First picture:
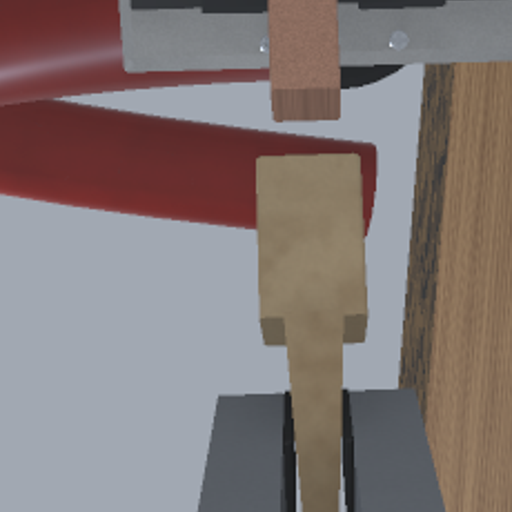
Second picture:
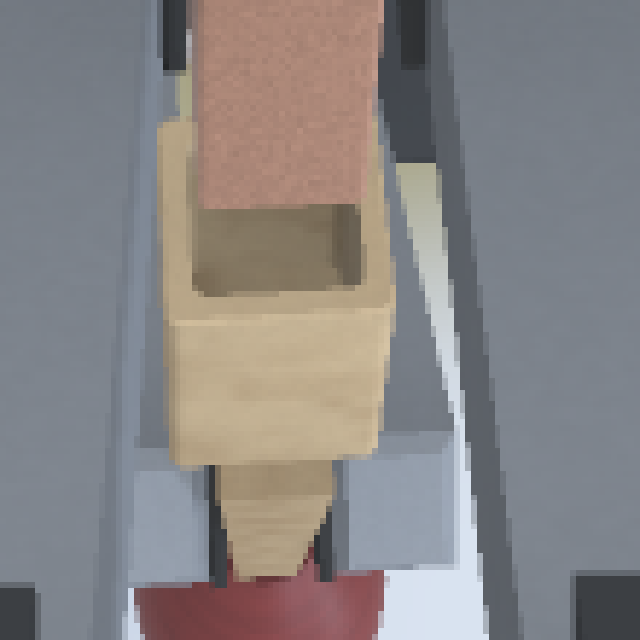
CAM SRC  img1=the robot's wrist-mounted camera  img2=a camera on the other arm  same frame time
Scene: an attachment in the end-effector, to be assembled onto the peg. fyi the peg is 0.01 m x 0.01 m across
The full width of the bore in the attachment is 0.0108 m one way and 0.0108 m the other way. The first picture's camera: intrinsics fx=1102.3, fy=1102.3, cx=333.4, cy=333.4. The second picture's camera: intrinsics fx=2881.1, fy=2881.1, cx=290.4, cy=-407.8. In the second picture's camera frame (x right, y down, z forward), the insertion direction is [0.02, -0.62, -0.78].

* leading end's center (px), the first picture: (308, 175)
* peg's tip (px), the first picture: (306, 105)
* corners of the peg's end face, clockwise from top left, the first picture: (270, 89), (341, 87), (340, 119), (273, 122)
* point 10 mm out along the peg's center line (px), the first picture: (308, 169)
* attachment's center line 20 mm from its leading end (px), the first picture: (313, 309)
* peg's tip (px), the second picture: (277, 130)
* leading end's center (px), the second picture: (273, 212)
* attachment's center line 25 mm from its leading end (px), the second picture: (266, 374)
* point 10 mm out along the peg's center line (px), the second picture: (273, 205)
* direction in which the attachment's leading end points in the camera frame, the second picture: [0.02, -0.62, -0.78]
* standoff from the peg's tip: 10.9 mm
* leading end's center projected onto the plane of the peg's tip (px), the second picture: (277, 130)
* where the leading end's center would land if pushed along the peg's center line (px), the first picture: (306, 105)

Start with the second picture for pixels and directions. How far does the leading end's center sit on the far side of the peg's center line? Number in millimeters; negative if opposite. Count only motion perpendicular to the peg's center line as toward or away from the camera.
0.0

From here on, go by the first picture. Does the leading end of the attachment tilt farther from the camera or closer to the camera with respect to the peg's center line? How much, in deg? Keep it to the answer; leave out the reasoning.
0°

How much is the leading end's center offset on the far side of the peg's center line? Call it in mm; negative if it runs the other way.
0.0
